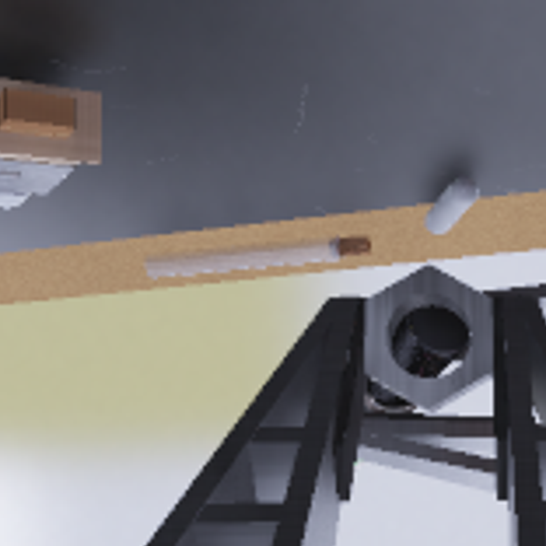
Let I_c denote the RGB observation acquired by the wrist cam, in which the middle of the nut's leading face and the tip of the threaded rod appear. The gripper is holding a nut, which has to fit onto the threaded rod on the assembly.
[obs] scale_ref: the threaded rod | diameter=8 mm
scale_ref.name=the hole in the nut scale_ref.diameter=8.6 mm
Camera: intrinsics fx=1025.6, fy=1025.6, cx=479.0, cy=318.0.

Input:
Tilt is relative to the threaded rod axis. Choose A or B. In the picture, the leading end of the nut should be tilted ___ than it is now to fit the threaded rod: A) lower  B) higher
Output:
A
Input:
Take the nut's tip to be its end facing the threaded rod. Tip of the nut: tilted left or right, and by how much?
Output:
Right by 17°
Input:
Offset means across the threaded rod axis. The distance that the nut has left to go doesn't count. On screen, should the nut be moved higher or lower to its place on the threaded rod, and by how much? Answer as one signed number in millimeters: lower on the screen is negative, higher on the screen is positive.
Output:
+4 mm
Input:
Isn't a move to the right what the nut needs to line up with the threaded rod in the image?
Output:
Yes
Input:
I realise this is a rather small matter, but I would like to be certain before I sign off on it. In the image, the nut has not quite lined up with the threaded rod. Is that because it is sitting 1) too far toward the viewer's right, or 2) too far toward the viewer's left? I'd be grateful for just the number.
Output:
2
